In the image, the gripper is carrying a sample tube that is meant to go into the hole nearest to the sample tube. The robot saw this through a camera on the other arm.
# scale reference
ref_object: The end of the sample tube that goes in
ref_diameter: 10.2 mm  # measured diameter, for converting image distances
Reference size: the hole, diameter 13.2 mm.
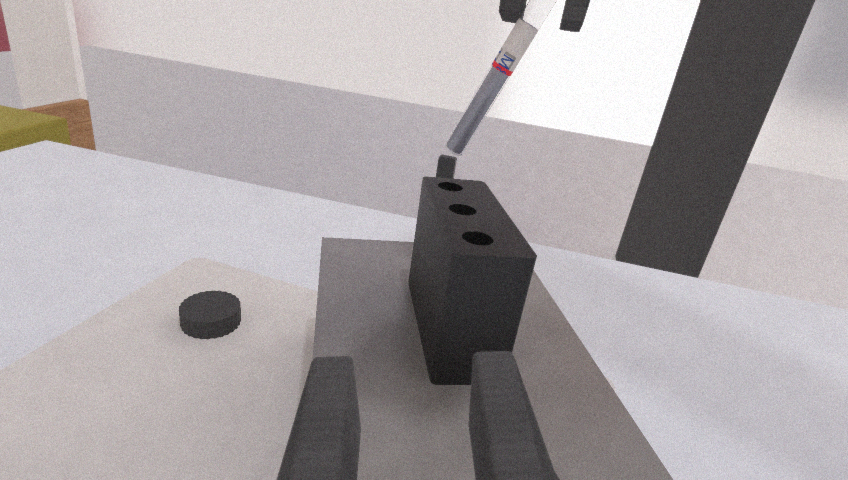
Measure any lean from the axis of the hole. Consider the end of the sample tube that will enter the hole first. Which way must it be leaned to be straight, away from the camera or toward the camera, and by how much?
Toward the camera, 4°
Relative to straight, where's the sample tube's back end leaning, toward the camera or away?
It's leaning toward the camera.
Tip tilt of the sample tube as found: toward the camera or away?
As found, the tip is tilted 4° away from the camera.
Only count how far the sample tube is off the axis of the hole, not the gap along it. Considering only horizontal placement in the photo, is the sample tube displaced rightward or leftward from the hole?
It's displaced leftward.
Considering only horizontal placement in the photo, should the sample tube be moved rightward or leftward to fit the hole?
It should be moved rightward.
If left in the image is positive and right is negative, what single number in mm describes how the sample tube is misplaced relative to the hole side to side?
+1.7 mm
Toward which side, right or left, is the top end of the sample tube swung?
right
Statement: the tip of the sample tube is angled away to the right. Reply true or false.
false
